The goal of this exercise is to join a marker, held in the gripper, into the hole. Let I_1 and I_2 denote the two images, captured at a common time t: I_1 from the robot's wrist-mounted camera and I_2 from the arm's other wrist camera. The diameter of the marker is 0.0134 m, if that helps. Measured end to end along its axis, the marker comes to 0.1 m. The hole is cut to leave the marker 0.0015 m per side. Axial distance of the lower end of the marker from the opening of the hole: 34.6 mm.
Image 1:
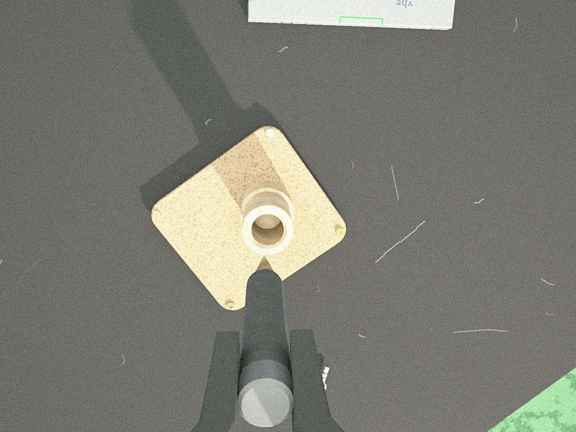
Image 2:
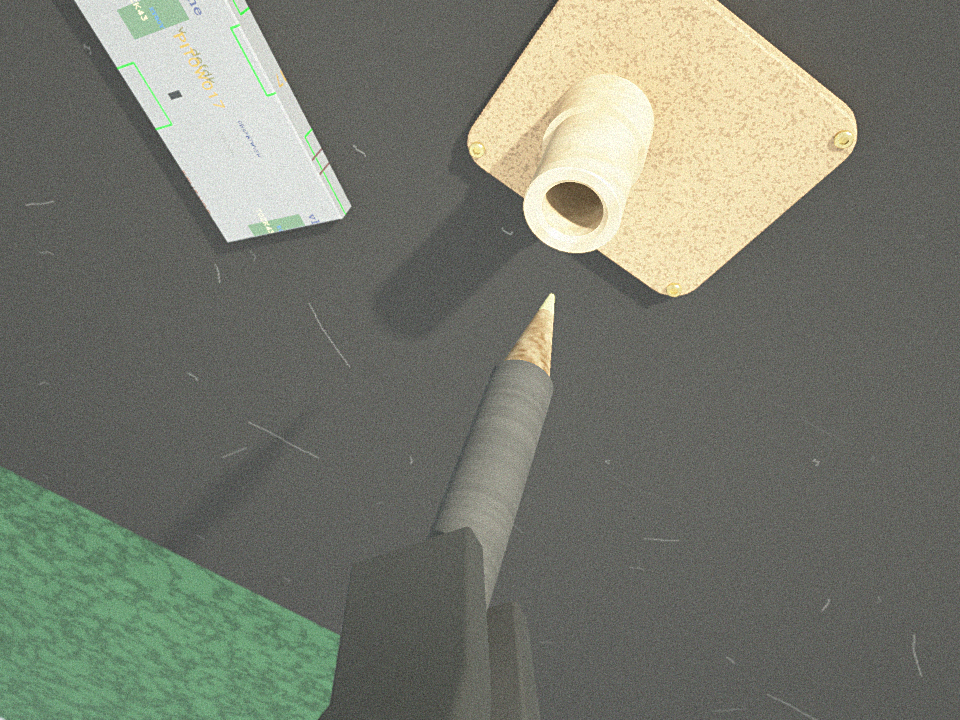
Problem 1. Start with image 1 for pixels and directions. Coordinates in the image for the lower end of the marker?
(264, 257)
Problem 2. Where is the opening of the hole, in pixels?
(267, 230)
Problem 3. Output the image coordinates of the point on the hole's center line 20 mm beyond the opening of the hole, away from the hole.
(267, 243)
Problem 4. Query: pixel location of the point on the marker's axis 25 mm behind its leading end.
(264, 280)
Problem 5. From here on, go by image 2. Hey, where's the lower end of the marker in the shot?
(551, 296)
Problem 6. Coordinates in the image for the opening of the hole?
(571, 212)
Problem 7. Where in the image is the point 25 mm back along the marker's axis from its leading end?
(527, 367)
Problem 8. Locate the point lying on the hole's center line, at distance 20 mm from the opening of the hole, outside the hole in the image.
(555, 255)
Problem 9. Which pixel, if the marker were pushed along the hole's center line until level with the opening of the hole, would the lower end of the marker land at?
(579, 216)
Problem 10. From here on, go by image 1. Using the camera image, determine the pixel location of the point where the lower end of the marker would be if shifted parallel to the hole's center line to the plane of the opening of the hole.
(264, 233)
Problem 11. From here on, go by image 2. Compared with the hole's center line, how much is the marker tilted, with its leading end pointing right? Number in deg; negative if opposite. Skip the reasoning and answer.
0
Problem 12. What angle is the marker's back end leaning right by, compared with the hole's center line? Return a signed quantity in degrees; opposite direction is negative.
0
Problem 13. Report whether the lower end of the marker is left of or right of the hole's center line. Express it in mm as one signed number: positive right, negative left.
2.3
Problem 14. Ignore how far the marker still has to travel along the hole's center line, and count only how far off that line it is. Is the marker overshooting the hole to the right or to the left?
right
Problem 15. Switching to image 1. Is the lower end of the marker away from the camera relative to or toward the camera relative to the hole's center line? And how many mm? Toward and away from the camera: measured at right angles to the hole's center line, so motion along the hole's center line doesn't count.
away, 1.7 mm
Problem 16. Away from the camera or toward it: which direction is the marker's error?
Away from the camera.
